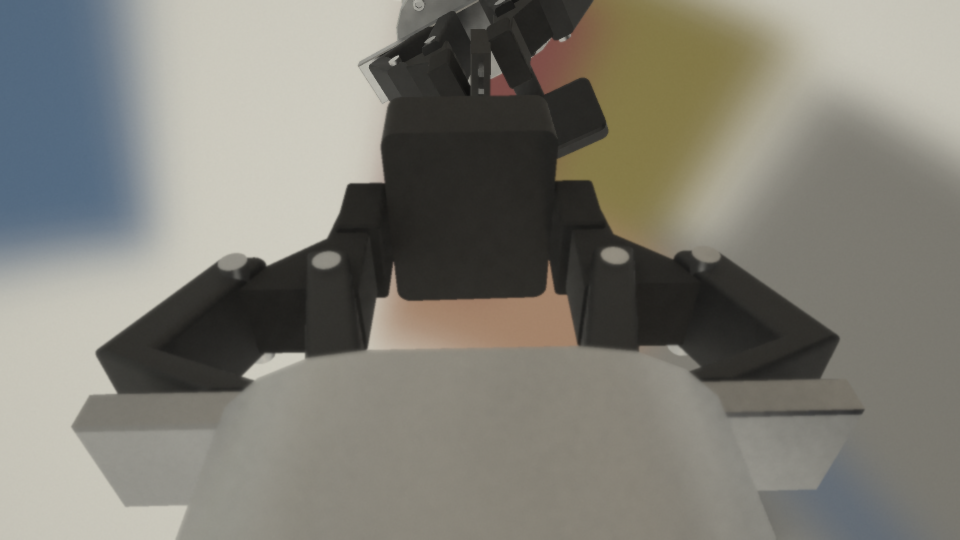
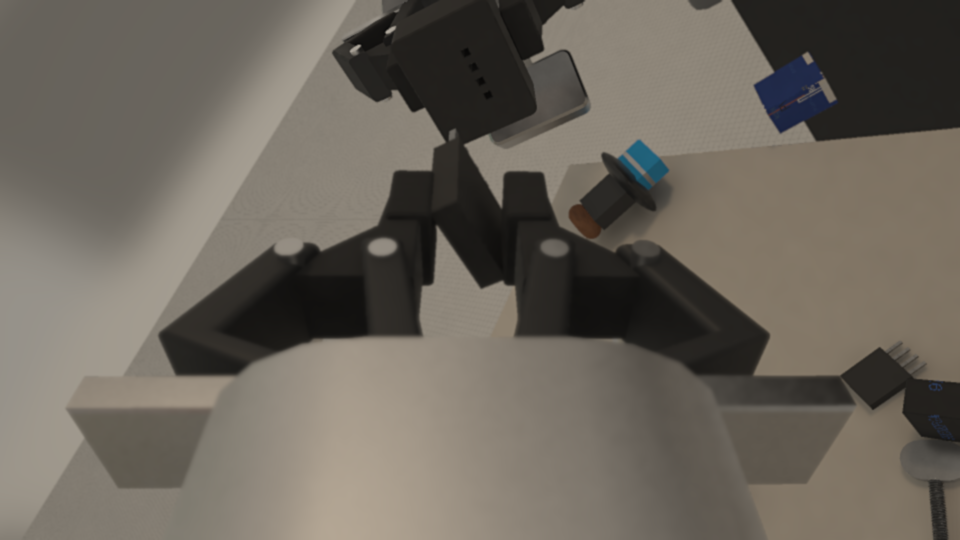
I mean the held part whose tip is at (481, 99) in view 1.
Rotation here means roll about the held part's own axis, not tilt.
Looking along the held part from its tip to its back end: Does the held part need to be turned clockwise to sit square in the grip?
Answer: No

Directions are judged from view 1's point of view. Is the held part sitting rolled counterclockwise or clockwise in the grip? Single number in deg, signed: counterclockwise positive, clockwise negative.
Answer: -28

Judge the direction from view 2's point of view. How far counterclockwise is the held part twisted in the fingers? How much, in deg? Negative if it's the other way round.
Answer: +28
